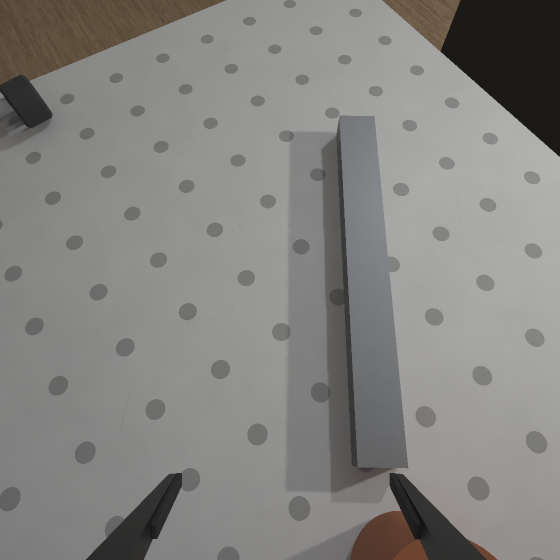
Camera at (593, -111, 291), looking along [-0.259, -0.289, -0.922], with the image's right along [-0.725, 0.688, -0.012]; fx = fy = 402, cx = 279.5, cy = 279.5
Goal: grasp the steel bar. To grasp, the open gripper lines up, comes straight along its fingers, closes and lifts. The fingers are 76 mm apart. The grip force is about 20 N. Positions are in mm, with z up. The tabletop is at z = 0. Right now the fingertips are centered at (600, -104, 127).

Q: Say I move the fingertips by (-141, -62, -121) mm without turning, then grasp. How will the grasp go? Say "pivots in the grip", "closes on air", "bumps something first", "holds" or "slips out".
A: holds
